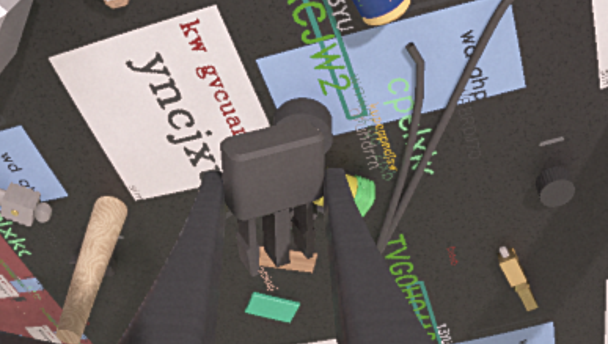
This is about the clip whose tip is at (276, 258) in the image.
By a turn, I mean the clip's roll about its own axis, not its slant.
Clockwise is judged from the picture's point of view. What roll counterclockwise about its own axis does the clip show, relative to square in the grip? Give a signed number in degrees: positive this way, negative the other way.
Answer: 24

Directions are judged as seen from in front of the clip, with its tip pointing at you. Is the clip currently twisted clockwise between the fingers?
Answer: Yes

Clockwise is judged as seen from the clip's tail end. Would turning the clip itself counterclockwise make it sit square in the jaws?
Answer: No

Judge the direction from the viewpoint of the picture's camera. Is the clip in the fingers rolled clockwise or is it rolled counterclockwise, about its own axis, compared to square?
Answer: Counterclockwise
